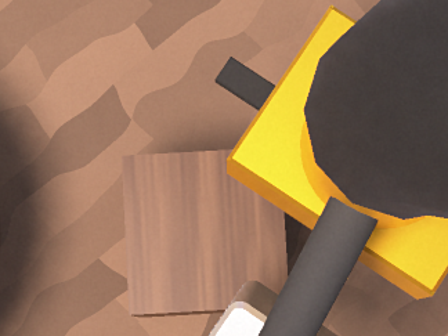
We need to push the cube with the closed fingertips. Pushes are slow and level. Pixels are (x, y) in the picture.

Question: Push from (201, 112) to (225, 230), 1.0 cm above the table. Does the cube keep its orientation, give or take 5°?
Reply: No
